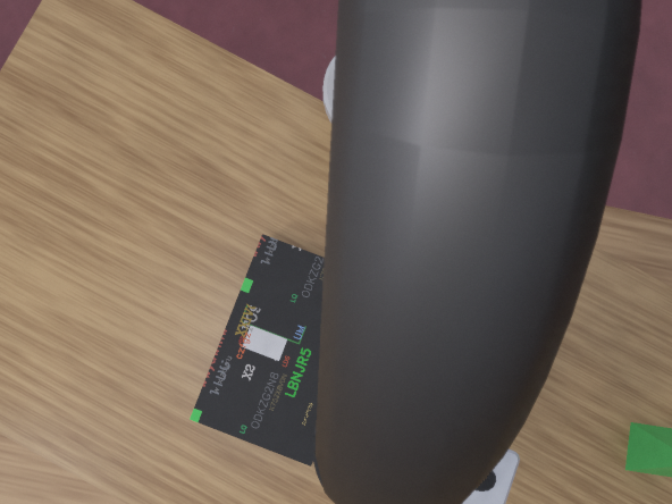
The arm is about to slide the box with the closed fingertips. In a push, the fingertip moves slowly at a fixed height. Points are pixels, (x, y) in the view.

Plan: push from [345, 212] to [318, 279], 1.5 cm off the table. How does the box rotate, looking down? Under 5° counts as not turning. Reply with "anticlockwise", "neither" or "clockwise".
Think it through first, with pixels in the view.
In the view, it goes mostly down.
The center of mass is at [287, 348].
The push's line passes through the center of mass.
Pushing down, through the center of mass, slides it with almost no turn.
Answer: neither
